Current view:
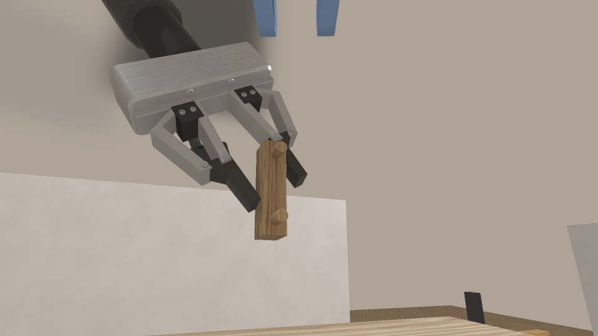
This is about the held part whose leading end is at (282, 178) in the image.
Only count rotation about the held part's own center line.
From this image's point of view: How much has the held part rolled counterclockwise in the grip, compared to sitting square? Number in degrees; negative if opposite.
-31
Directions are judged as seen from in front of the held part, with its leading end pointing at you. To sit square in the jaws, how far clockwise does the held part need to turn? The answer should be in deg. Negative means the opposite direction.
-31
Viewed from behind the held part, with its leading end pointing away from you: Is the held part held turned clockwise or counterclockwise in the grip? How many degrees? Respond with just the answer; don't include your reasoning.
counterclockwise, 31 degrees
